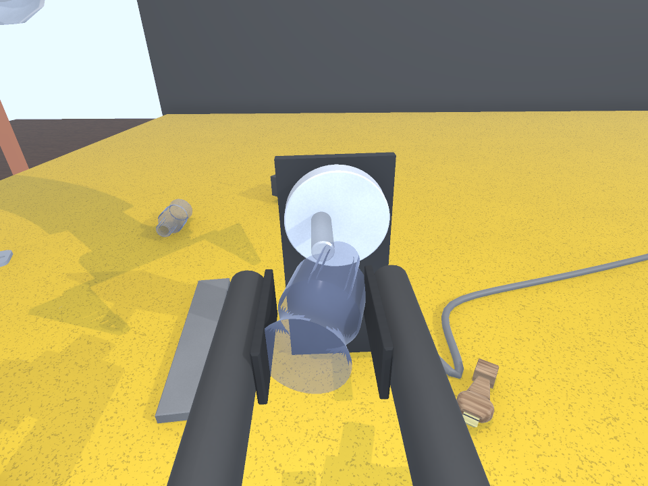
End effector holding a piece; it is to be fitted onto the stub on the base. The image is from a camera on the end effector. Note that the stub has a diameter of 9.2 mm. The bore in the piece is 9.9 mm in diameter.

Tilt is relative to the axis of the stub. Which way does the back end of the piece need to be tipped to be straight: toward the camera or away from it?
The back end needs to be tipped away from the camera.

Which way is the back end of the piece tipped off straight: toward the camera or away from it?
The back end is tipped toward the camera.

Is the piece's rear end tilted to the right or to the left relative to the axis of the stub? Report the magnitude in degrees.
Left, 14.4°

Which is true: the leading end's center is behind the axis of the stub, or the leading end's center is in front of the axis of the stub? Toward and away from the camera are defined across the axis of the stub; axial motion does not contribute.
In front

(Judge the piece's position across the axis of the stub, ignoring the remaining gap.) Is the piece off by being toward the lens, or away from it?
Toward the lens, 5 mm.

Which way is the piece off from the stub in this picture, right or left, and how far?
Right, 6 mm

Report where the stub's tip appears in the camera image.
(323, 252)

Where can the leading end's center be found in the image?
(339, 258)

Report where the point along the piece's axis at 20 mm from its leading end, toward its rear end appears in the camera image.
(327, 291)

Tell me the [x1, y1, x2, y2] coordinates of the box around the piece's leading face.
[320, 240, 359, 275]

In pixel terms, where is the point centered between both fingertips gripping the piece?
(319, 289)

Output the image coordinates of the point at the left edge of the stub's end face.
(312, 253)

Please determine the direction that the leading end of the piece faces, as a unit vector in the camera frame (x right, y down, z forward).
[0.22, -0.46, 0.86]

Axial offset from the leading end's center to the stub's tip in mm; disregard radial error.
13 mm

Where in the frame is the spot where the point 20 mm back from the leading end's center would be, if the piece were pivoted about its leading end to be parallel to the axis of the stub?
(344, 293)

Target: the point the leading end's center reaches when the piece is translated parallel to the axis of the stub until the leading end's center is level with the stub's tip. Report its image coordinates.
(337, 240)
